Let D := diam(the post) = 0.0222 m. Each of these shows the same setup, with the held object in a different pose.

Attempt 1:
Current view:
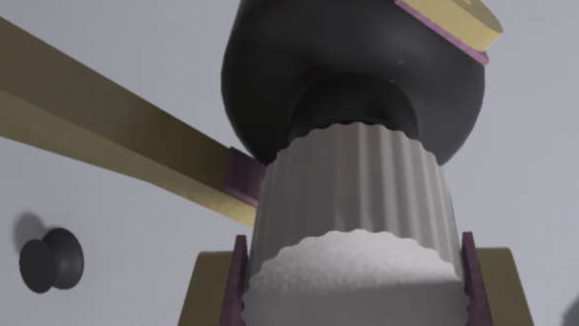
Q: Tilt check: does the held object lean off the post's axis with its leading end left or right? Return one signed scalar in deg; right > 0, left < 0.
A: 0.0

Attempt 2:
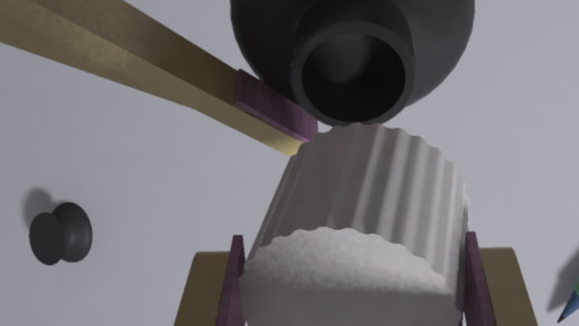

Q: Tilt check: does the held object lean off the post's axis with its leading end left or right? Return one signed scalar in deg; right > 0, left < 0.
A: 10.7

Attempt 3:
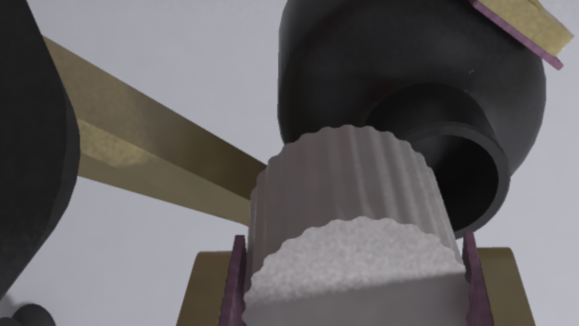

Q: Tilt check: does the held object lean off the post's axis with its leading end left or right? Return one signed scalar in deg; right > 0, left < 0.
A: 0.0

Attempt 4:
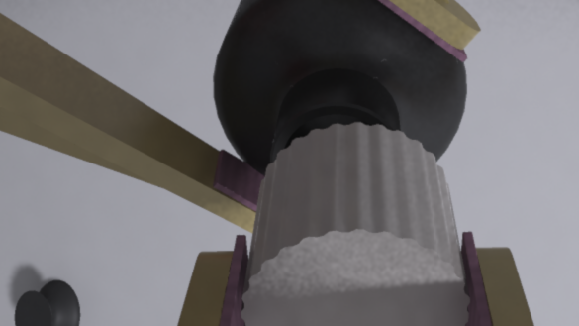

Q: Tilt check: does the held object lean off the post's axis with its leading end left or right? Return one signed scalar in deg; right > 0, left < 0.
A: -0.8

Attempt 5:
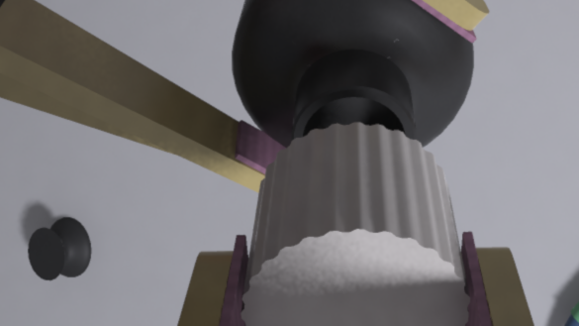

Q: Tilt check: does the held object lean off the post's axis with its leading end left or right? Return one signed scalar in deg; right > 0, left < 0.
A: -0.3

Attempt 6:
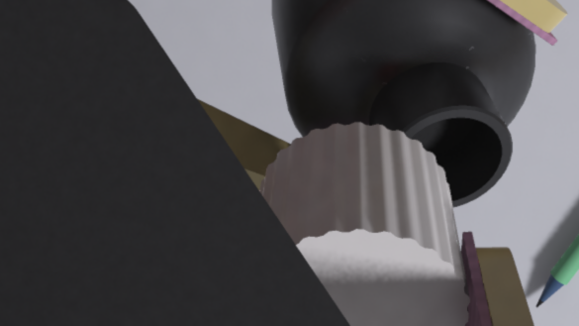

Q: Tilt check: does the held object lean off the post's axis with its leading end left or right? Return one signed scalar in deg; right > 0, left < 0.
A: 8.2

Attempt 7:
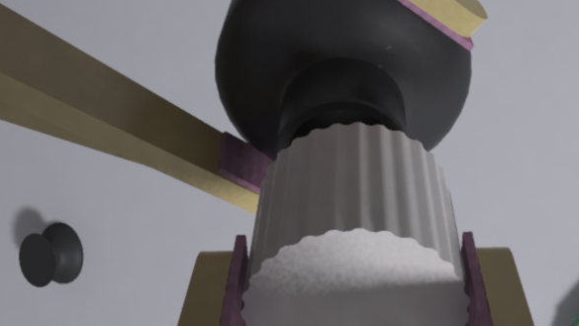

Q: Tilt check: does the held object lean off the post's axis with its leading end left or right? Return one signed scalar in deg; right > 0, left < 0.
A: 0.2
